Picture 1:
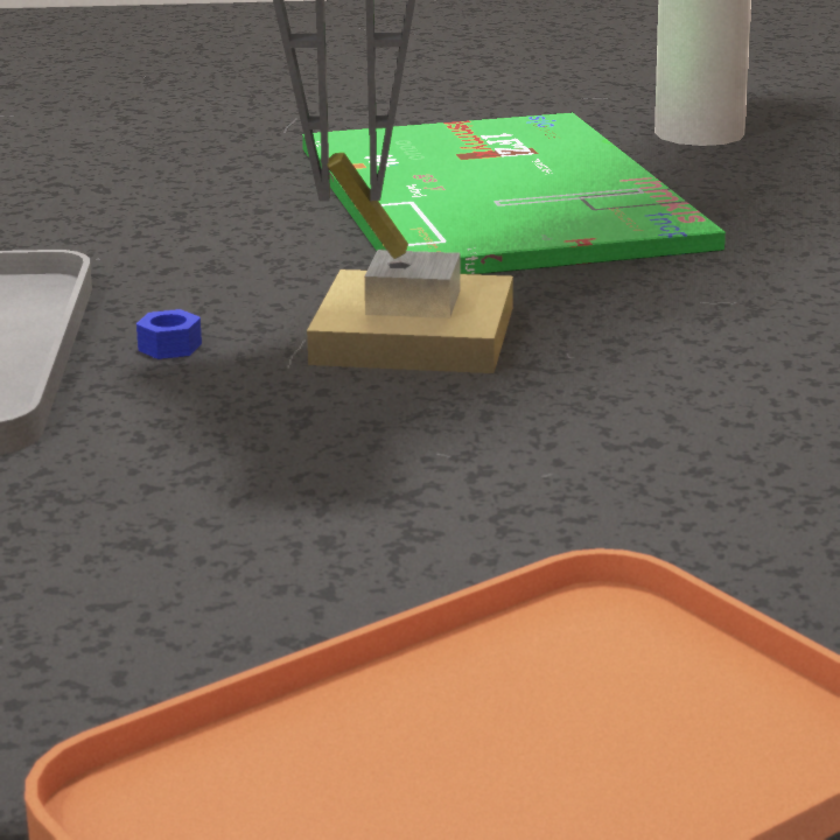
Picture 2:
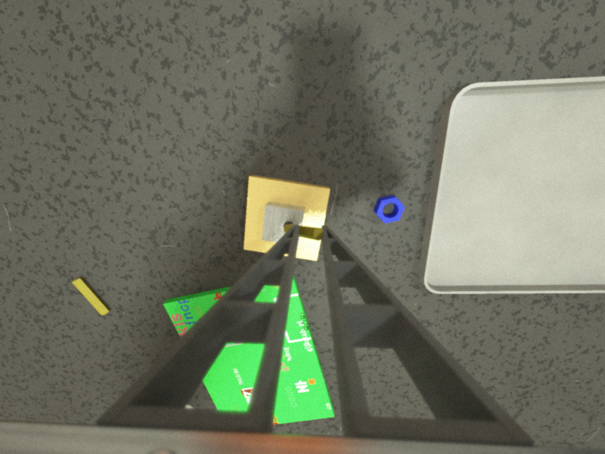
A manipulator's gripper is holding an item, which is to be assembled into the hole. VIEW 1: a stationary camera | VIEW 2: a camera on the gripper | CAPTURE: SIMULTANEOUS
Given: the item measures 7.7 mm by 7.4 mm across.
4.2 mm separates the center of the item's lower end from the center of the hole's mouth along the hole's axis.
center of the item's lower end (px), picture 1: (400,252)
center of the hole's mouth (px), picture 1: (399,264)
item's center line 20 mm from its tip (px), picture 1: (370,209)
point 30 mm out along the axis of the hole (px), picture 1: (397,181)
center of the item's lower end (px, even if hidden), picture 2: (287,228)
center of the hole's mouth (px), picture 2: (288,225)
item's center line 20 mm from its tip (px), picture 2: (300,230)
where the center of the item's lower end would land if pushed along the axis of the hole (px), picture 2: (288,227)
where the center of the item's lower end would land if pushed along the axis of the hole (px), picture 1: (400,263)
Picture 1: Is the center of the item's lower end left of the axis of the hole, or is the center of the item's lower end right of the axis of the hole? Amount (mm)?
0.4 mm right
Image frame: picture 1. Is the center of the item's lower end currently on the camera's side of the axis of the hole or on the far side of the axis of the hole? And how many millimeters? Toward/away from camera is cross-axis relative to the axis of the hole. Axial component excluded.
1.0 mm to the far side
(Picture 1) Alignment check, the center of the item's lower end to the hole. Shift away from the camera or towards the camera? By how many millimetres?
1.0 mm towards
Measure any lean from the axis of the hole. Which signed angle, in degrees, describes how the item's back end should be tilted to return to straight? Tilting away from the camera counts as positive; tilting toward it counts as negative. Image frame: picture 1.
+14.0°
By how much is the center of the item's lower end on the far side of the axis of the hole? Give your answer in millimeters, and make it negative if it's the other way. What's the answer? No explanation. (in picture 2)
1.0
